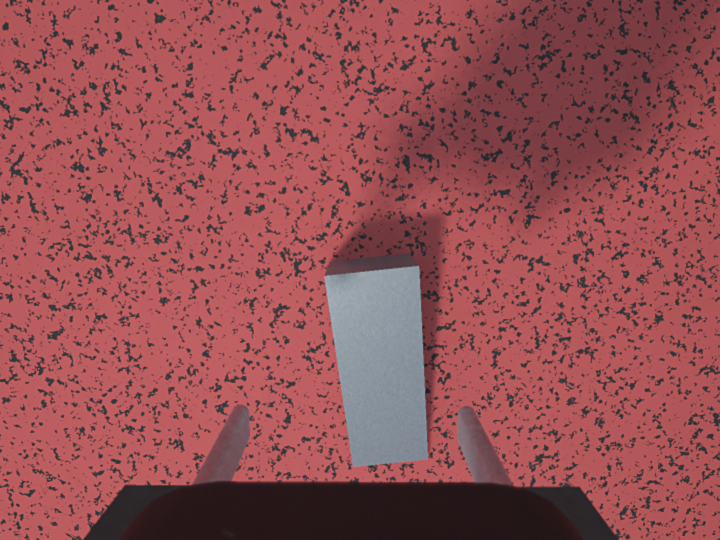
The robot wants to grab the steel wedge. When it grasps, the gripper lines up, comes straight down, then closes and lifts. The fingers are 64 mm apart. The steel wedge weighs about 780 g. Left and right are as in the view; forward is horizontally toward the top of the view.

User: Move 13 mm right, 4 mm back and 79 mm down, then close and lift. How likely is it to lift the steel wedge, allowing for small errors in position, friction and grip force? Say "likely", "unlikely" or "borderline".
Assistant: borderline

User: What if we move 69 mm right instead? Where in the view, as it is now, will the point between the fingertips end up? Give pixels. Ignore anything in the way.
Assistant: (575, 422)

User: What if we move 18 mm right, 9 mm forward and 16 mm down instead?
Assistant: (405, 376)

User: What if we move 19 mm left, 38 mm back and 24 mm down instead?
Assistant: (302, 487)

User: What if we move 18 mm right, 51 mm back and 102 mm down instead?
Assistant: (388, 421)

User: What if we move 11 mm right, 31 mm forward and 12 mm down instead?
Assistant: (387, 315)

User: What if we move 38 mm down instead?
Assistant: (354, 376)

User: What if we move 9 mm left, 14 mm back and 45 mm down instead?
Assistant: (332, 403)

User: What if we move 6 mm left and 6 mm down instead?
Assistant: (334, 415)
